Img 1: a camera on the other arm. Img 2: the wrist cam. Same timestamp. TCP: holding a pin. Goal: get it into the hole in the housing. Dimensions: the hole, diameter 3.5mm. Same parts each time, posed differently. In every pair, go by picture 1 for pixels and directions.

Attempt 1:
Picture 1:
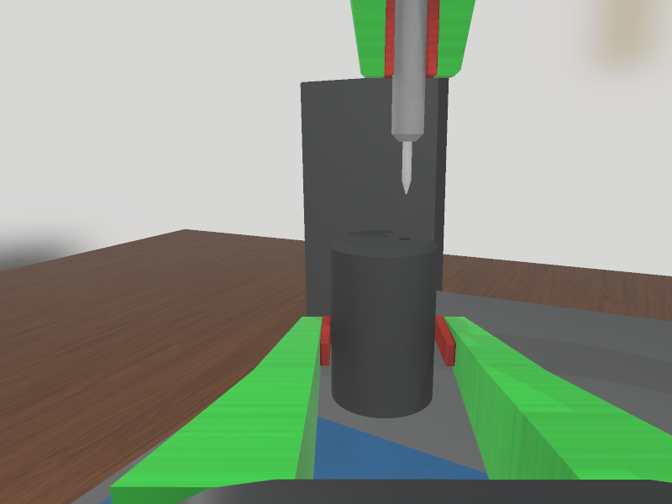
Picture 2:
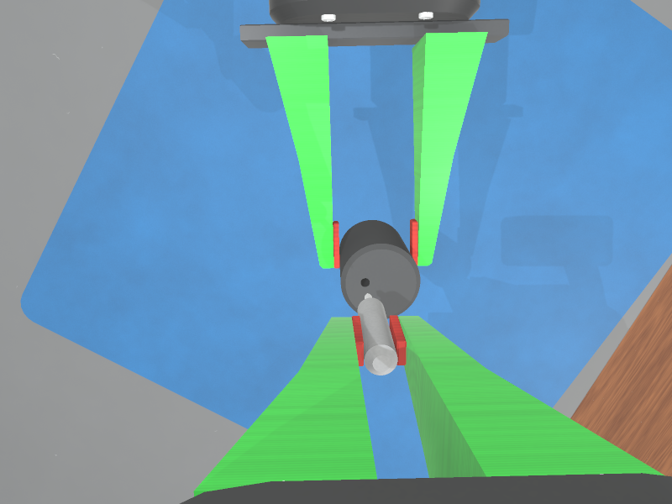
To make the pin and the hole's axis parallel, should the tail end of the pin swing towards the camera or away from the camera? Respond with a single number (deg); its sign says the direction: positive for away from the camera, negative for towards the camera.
0.0
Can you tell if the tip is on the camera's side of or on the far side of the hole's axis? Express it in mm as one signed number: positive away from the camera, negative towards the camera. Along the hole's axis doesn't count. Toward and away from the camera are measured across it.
0.0
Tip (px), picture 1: (406, 194)
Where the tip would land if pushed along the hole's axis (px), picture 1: (405, 239)
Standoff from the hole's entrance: 12.6 mm

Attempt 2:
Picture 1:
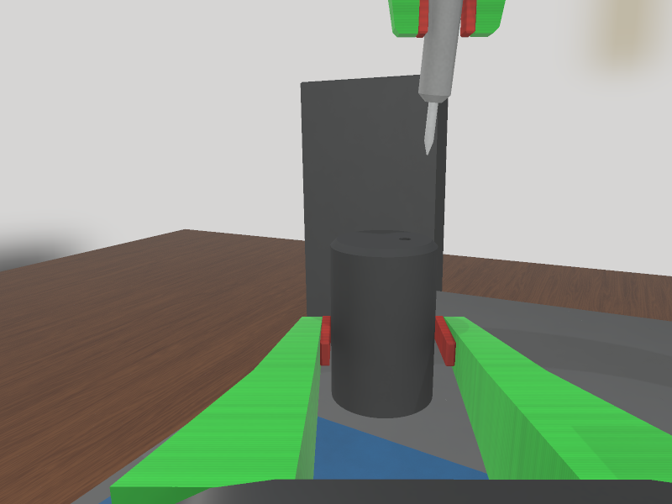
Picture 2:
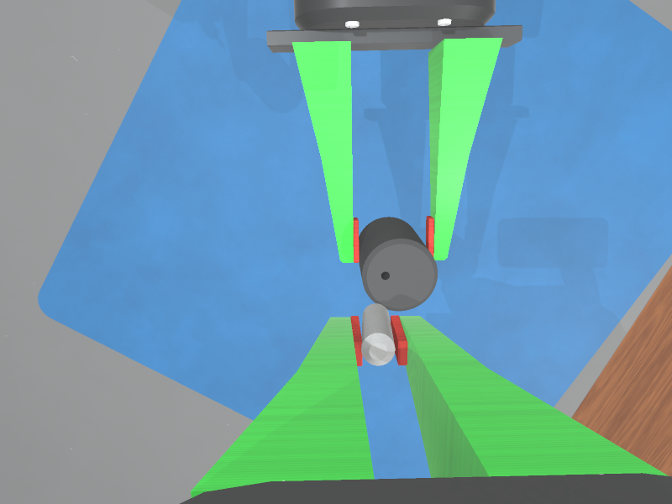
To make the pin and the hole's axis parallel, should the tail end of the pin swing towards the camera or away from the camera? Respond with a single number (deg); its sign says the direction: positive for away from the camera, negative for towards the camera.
+7.6
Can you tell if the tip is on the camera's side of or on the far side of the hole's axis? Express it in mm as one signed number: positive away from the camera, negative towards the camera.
+4.5
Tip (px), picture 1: (427, 154)
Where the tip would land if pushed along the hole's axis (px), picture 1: (424, 236)
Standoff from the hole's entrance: 23.1 mm

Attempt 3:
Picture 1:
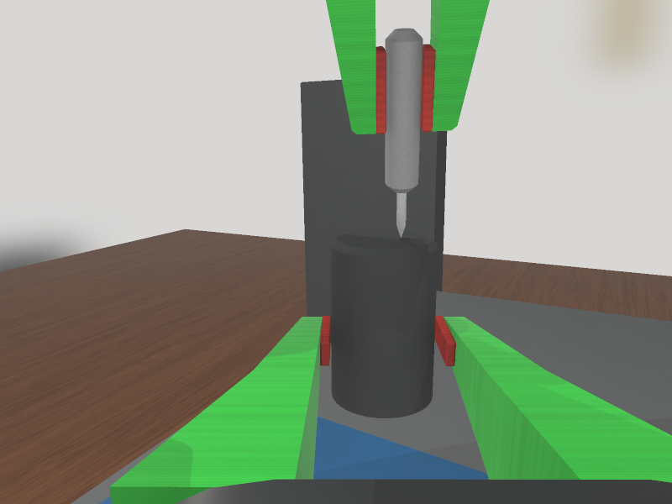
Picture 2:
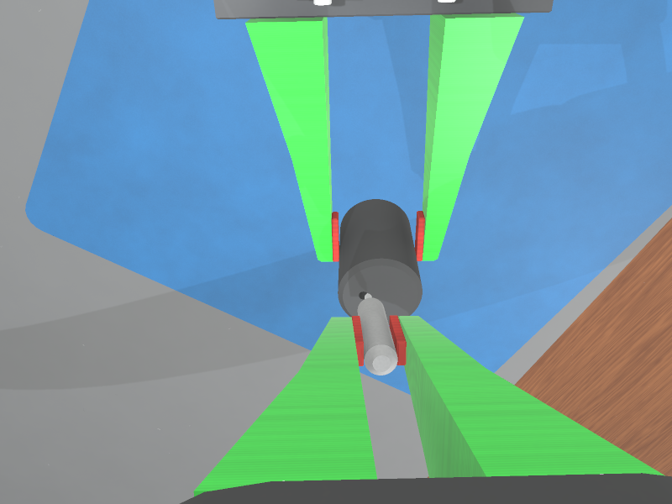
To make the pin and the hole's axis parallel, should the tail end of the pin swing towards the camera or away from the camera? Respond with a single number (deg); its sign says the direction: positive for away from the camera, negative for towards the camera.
+17.9
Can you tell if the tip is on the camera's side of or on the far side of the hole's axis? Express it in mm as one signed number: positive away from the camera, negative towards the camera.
-1.7
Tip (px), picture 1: (401, 236)
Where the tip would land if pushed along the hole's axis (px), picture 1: (400, 240)
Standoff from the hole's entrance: 1.0 mm

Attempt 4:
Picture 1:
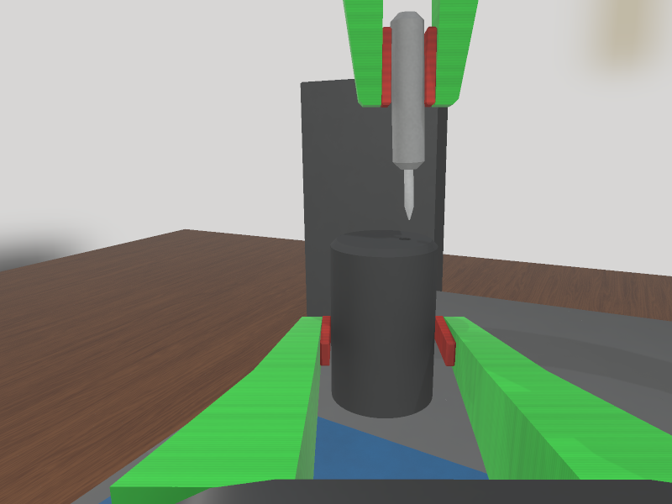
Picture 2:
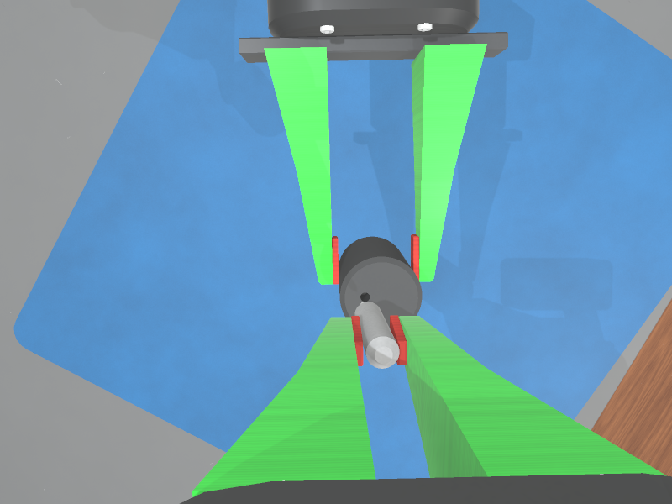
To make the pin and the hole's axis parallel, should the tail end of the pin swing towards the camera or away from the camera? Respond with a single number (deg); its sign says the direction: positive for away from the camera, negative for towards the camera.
+2.3
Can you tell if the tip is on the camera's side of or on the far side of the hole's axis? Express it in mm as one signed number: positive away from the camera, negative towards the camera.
+0.4
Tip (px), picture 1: (409, 220)
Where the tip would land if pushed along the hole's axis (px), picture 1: (408, 238)
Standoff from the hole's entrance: 5.4 mm

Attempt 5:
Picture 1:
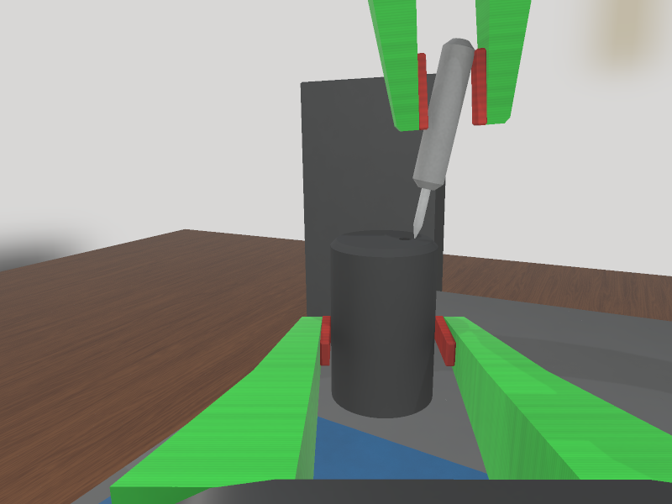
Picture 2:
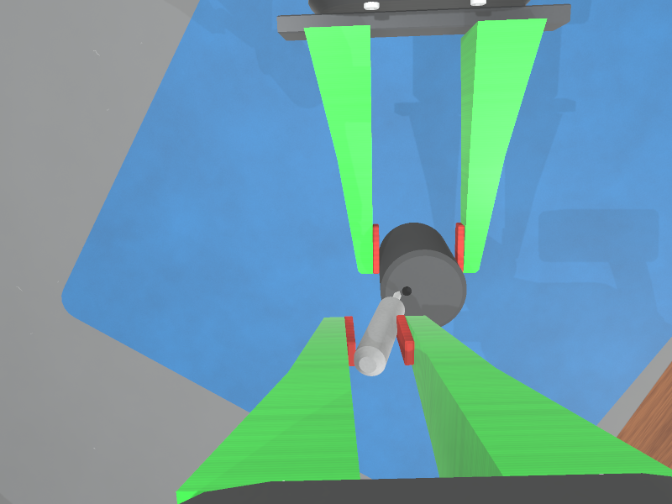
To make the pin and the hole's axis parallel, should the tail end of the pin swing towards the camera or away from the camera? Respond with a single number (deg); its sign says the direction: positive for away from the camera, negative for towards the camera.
-2.7
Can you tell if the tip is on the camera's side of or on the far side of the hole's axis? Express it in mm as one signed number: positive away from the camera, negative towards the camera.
+0.4
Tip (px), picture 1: (414, 238)
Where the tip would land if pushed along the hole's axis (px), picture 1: (414, 238)
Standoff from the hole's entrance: 0.2 mm

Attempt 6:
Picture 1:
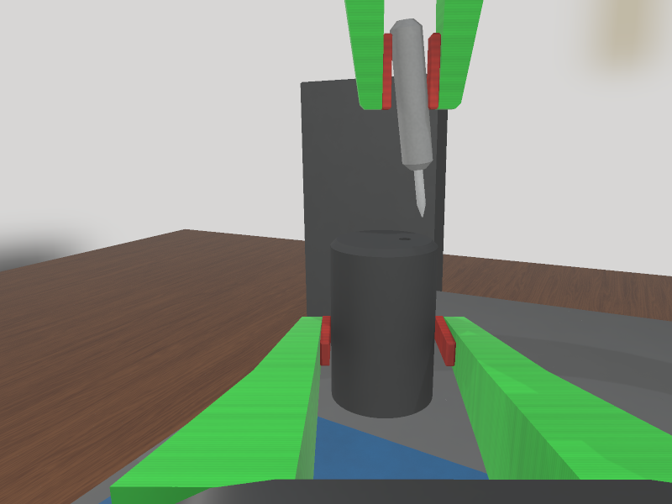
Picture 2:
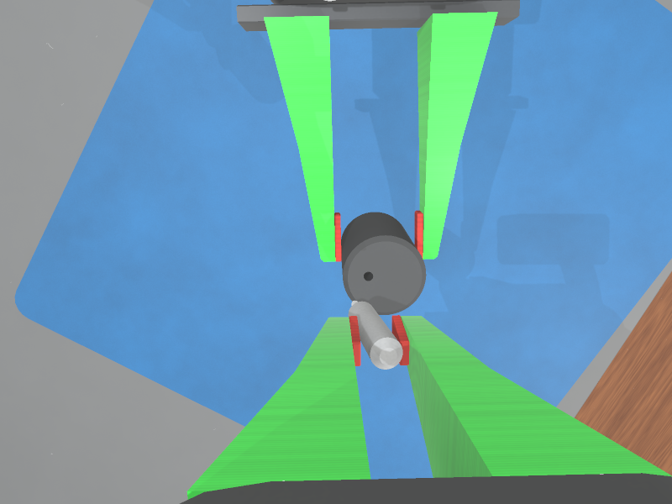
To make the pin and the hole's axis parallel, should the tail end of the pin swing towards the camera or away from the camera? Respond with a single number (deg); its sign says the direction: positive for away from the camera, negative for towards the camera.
+6.0
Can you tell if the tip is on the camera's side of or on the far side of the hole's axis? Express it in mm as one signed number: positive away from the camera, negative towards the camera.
+8.1
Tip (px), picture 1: (422, 216)
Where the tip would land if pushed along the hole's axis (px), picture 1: (421, 234)
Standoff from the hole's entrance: 5.1 mm
